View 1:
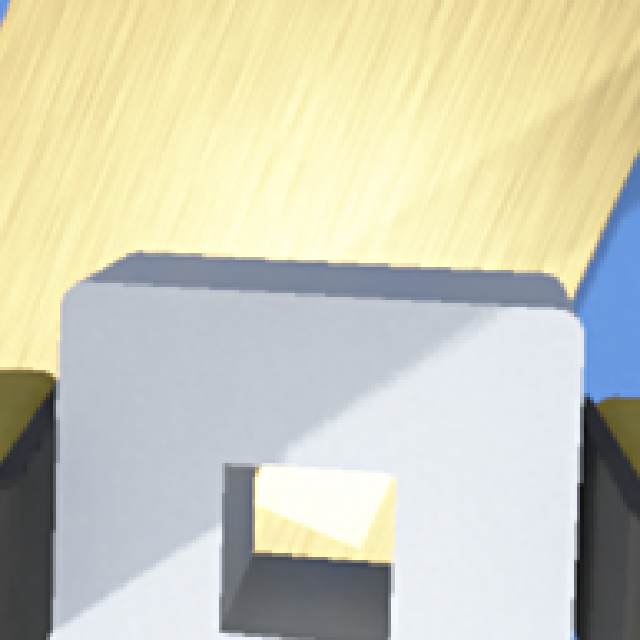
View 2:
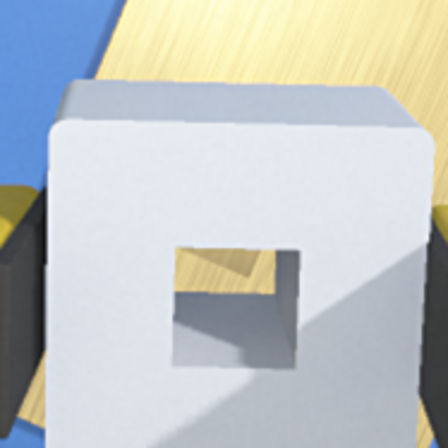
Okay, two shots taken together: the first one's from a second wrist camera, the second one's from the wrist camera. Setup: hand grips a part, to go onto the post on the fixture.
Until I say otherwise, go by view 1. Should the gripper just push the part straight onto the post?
No. Tilt the part's back end 4° right and 4° farther from the camera, pivoting on its leading end. Twist it 21° clockwise, as seen from its back end. Shift the part 1 mm farther from the camera. Then guide it straight on.
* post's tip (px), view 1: [327, 470]
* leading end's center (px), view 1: [330, 484]
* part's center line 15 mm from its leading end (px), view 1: [312, 538]
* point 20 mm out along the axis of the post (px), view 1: [322, 560]
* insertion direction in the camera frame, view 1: [0.09, -0.11, 0.99]
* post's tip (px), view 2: [225, 221]
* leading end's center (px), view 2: [222, 241]
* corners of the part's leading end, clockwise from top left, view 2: [63, 78], [392, 85], [375, 397], [58, 390]
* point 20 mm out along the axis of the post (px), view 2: [225, 270]
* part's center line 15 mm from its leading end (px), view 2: [232, 292]
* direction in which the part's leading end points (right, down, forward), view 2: [0.00, -0.14, 0.99]
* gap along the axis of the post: 6 mm
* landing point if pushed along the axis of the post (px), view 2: [222, 228]
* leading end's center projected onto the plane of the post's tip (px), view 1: [331, 461]
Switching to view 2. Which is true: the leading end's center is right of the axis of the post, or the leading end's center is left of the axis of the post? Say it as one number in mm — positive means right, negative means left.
0
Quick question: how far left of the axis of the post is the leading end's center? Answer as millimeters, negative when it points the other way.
0
